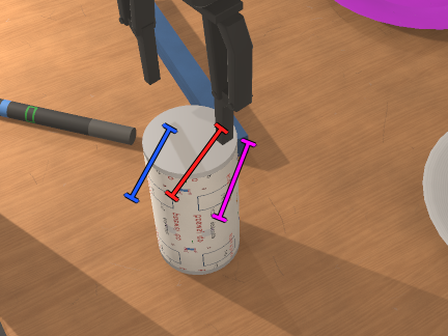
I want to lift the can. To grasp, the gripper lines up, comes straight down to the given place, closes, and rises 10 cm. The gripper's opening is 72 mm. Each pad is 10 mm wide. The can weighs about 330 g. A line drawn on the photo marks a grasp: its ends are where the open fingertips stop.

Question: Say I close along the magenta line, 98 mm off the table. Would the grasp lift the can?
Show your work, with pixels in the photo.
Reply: Open fingertips: (219, 217) and (248, 142)
Way in: clear.
The fingers overlap it by 24 mm from their tips.
They meet a corner or a slope.
That's too steep for friction to hold.
Answer: No.
